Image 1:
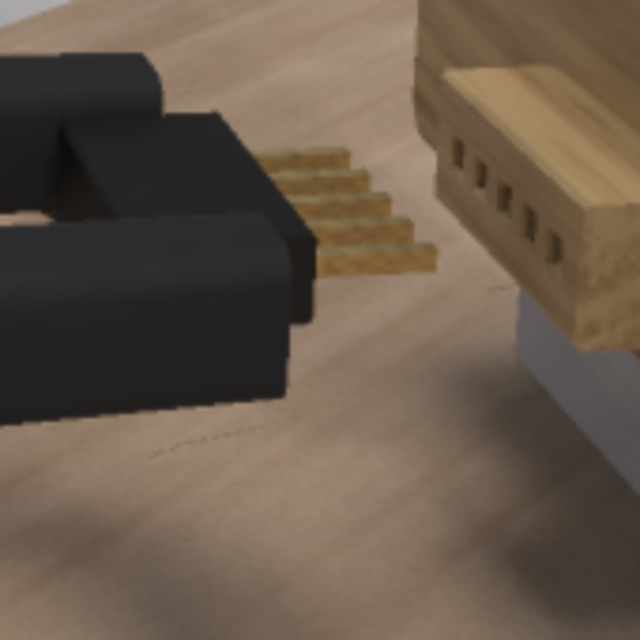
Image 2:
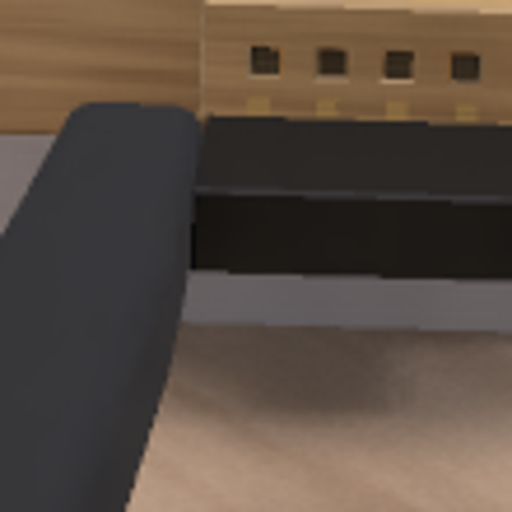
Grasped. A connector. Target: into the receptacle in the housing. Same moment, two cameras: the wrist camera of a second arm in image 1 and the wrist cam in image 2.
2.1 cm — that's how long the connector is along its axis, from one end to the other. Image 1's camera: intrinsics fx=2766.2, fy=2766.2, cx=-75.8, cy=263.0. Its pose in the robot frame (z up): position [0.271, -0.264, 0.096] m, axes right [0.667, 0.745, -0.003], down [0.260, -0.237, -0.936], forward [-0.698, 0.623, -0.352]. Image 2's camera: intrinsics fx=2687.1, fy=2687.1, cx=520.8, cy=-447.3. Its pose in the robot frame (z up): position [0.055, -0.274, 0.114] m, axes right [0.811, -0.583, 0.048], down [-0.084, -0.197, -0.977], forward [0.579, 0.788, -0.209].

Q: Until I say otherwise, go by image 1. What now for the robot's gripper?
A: It's lined up and straight, so guide it straight in.
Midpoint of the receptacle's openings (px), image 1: (503, 202)
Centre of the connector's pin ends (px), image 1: (388, 205)
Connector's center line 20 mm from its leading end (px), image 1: (102, 219)
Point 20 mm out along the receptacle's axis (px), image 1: (220, 216)
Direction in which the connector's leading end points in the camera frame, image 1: [0.99, -0.05, 0.13]
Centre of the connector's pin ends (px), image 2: (397, 109)
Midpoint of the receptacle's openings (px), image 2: (398, 66)
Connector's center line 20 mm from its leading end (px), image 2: (392, 233)
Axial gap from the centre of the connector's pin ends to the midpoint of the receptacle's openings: 8 mm
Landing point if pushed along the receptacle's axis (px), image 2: (399, 64)
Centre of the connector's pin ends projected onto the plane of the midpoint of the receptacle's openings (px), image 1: (504, 200)
